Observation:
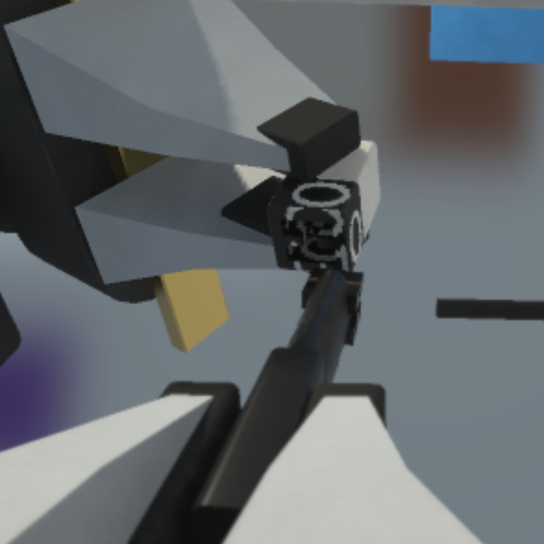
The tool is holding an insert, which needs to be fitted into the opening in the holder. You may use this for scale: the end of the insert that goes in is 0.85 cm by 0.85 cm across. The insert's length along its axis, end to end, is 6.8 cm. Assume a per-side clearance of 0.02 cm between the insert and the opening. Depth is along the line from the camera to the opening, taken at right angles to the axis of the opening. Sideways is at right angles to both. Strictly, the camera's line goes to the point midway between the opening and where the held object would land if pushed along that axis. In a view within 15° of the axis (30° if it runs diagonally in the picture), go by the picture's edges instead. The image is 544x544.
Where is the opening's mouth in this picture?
(309, 242)
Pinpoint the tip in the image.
(337, 292)
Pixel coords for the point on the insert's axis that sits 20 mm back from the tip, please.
(319, 341)
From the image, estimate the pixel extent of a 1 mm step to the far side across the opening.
4.4
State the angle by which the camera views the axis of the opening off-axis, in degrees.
41
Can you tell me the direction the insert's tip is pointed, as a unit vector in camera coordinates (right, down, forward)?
[-0.01, -0.31, 0.95]
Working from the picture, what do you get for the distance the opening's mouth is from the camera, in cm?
12.4 cm
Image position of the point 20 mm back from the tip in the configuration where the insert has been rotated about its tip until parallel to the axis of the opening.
(302, 379)
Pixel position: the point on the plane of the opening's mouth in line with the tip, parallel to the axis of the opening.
(343, 277)
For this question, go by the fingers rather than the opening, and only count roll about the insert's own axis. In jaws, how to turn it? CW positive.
-6°
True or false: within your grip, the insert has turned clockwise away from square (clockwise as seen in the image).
True
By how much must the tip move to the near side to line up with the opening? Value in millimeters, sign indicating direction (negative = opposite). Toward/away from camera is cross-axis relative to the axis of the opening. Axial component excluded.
4
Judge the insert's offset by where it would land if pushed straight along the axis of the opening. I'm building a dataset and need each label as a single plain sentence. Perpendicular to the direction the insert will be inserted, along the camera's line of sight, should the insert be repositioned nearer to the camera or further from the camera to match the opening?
It should be repositioned nearer to the camera.
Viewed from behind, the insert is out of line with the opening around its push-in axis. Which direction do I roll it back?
Counterclockwise
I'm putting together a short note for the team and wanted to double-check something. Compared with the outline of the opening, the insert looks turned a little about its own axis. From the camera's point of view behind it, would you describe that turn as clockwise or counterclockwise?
Clockwise
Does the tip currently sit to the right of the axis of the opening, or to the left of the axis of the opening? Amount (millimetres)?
8 mm right
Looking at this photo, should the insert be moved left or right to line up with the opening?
It should be moved left.
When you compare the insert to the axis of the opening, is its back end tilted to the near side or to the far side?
near side
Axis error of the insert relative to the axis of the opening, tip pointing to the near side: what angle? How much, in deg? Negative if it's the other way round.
-22
